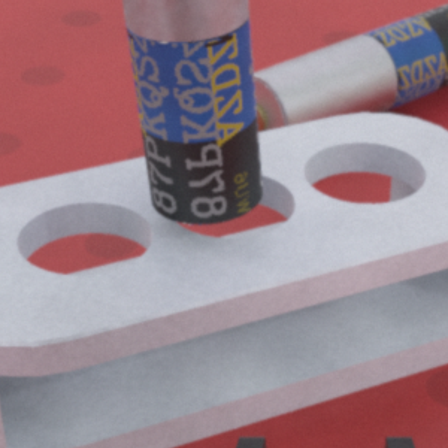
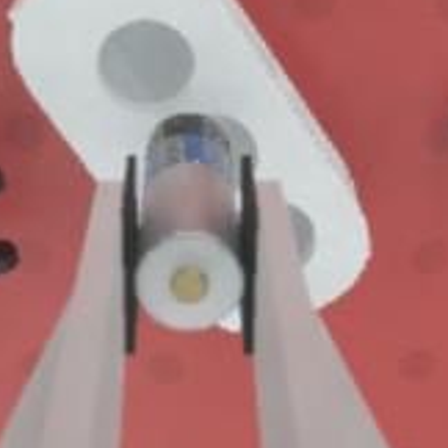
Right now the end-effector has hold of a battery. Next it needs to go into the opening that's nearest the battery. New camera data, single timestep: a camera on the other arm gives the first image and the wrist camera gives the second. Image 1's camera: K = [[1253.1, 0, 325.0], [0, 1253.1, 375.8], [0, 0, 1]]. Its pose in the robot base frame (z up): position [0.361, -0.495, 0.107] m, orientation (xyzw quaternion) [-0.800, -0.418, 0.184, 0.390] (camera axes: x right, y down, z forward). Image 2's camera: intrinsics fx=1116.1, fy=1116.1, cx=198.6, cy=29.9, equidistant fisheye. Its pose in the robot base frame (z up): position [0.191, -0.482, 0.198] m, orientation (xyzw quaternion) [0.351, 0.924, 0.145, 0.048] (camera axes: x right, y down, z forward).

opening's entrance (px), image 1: (231, 203)
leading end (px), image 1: (207, 197)
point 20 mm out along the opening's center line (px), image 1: (228, 60)
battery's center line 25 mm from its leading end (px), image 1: (186, 8)
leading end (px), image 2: (188, 151)
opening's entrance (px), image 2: (209, 157)
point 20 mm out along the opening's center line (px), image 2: (212, 209)
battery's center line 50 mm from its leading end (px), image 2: (189, 283)
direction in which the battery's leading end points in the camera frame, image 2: [-0.01, -0.24, 0.97]
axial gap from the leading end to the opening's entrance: 0.29 cm
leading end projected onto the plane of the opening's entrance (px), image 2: (188, 145)
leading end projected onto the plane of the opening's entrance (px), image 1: (208, 216)

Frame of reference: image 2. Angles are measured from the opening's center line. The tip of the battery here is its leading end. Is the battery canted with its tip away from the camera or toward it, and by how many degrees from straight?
Tip away from the camera, 4°

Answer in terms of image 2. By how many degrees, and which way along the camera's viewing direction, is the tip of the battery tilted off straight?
4° away from the camera

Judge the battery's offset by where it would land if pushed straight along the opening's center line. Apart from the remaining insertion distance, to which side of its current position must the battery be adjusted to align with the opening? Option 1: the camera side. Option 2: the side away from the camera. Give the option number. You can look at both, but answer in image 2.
2

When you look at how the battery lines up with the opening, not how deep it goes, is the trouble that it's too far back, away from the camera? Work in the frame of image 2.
No
